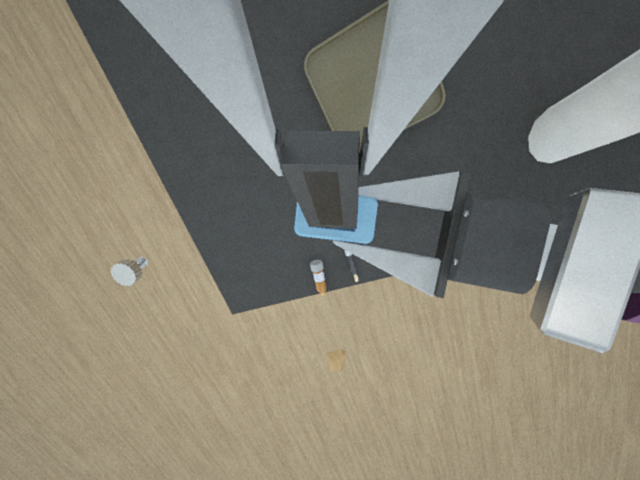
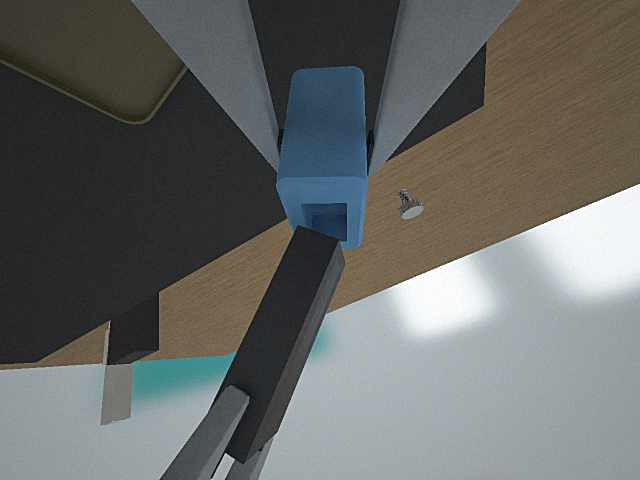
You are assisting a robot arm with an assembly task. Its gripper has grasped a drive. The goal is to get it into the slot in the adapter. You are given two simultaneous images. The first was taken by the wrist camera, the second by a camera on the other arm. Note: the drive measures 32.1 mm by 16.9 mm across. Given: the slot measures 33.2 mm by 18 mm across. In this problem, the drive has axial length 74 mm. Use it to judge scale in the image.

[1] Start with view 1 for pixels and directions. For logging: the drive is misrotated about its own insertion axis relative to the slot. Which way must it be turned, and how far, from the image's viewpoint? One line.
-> clockwise 2.9 degrees

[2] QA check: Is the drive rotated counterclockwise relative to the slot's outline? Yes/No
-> Yes

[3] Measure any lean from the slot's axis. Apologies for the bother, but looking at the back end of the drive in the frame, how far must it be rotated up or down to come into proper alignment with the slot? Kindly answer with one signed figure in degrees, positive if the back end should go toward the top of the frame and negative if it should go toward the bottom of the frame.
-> -21.7°

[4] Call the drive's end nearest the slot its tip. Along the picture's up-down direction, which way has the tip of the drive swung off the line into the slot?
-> Downward

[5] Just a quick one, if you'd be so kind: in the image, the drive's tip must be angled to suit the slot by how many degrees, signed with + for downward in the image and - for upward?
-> -21.7°

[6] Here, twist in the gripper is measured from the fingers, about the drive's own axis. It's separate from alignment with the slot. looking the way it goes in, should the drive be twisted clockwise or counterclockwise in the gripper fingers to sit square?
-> counterclockwise

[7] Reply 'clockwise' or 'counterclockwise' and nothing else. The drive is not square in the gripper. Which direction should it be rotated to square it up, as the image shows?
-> counterclockwise

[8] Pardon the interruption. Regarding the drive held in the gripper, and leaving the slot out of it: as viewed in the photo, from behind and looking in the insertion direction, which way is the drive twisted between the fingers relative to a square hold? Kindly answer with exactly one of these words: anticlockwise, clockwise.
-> clockwise

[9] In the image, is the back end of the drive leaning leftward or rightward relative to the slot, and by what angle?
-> Leftward, 4.4°

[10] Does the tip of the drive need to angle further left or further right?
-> Further left
